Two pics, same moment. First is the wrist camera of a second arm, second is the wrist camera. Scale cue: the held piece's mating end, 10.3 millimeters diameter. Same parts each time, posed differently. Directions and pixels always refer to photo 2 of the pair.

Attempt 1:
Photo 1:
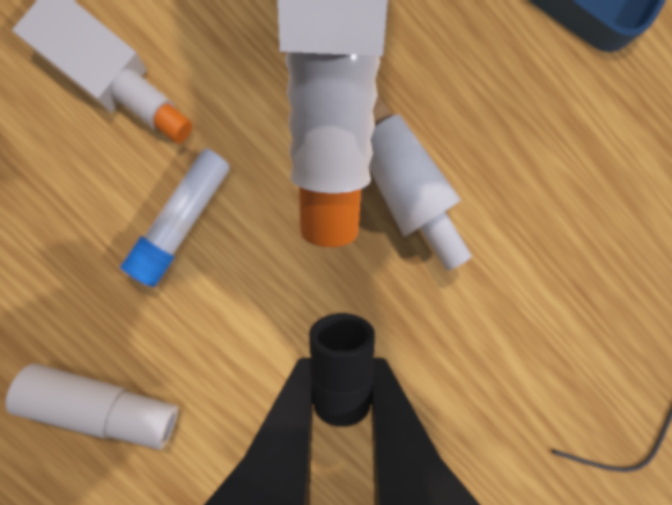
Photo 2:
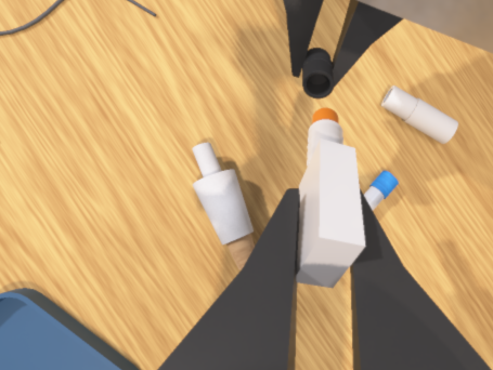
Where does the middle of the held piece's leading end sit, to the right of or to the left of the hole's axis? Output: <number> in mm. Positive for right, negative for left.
2

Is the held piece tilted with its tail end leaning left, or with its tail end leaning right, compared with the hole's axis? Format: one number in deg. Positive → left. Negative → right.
2
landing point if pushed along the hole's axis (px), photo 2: (323, 88)

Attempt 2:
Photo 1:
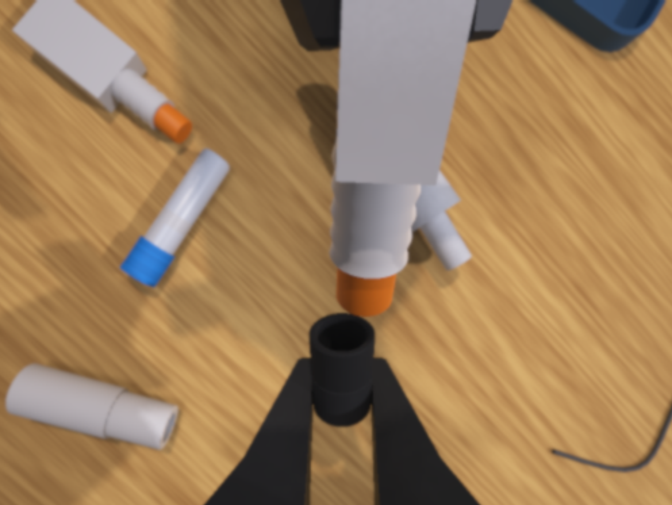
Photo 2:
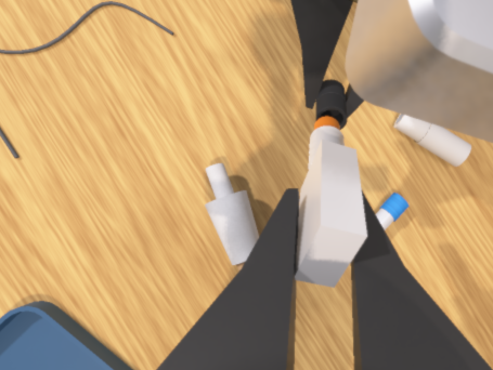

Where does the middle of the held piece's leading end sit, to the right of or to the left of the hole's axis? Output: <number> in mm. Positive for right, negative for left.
-2

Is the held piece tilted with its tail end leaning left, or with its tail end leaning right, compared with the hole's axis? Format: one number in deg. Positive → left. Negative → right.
0
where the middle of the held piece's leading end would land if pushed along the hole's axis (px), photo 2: (326, 109)

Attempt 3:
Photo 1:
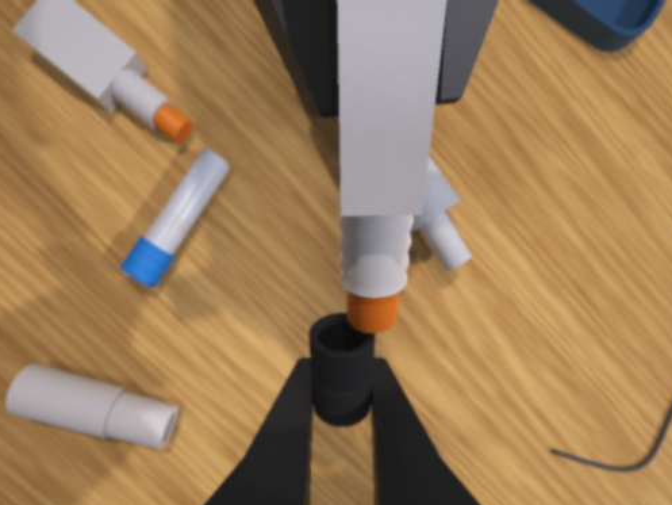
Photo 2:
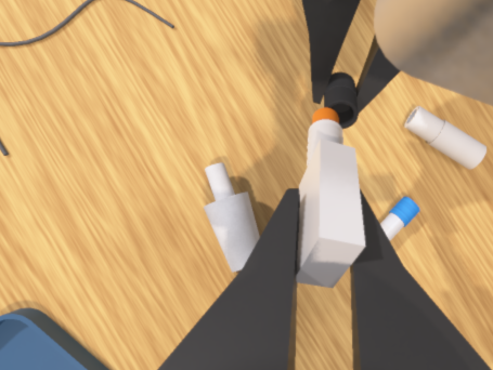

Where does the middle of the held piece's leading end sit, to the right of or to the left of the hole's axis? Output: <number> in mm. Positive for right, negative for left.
-6

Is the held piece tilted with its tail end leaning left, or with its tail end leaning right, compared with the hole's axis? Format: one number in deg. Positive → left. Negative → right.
-1
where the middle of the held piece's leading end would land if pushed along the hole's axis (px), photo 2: (325, 113)

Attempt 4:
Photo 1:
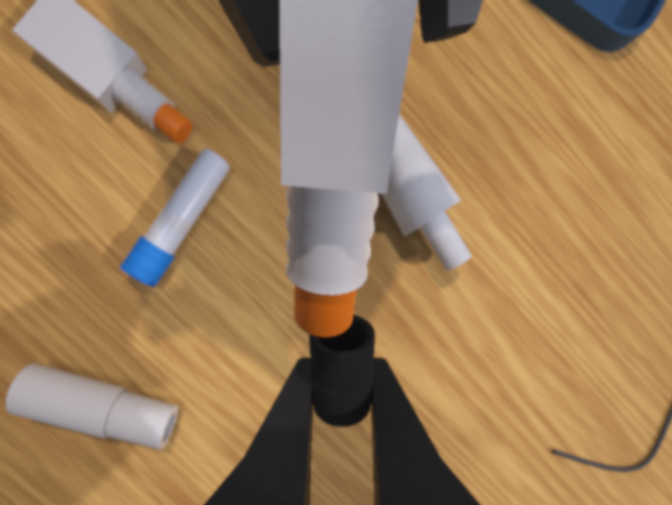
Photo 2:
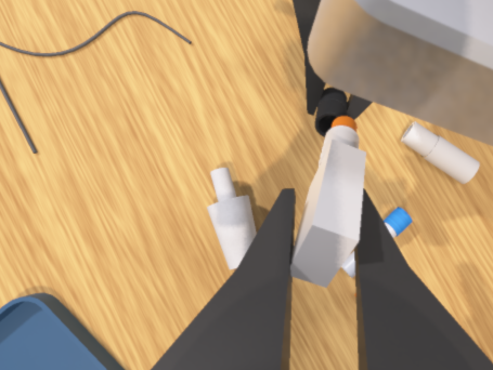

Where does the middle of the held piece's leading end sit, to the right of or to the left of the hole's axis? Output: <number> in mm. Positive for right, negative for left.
6

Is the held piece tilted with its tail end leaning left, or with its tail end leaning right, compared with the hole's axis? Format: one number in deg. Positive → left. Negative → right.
4
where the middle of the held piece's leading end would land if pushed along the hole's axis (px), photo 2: (345, 111)

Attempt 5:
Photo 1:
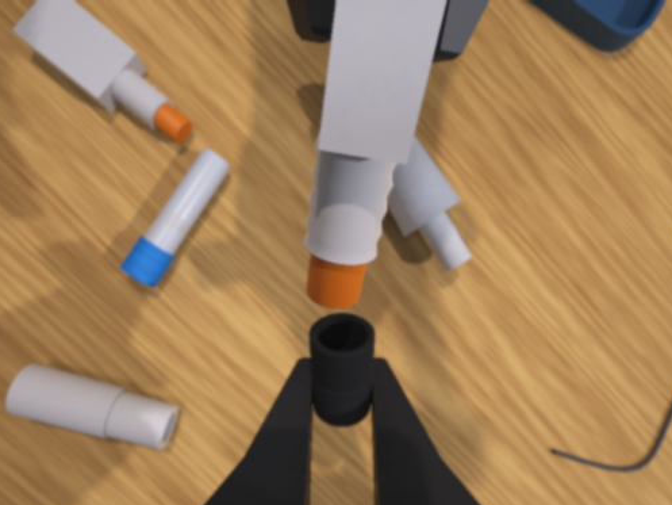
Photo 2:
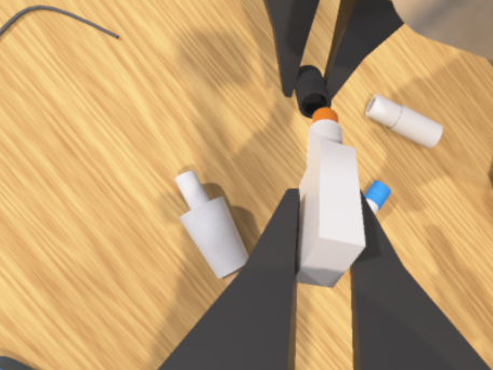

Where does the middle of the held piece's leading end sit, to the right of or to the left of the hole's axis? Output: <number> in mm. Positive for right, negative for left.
3

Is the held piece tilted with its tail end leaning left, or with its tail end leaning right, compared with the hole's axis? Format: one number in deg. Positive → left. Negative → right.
10
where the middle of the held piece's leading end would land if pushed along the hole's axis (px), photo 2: (320, 102)
